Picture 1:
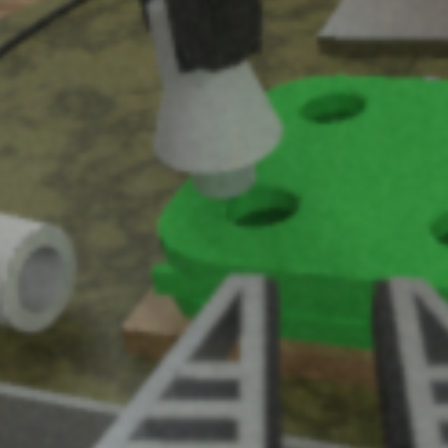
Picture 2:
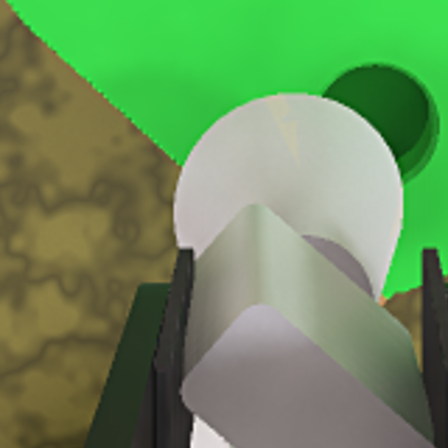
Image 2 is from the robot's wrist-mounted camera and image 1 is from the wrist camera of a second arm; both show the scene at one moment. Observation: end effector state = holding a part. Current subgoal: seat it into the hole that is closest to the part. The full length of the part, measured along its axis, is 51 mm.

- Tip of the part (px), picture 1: [225, 181]
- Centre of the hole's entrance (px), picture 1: [261, 205]
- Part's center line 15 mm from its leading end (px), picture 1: [216, 126]
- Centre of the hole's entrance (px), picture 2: [374, 126]
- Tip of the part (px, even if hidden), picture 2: [284, 161]
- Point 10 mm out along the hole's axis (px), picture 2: [379, 160]
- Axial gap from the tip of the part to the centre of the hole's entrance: 1.4 mm
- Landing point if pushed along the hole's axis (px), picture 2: [284, 156]
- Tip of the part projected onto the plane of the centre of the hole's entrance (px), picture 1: [226, 186]

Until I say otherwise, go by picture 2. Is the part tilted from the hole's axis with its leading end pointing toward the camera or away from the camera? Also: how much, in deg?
0°

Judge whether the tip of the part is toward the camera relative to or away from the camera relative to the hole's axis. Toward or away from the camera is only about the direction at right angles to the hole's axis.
Away

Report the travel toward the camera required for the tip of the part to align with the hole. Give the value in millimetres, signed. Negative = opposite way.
+3.7

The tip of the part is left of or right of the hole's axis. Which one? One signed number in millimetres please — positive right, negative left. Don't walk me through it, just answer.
-12.9

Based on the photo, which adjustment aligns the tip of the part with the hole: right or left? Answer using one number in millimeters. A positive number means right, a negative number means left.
+12.9

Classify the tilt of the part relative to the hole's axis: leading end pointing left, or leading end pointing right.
Left

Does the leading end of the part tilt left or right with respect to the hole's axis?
Left
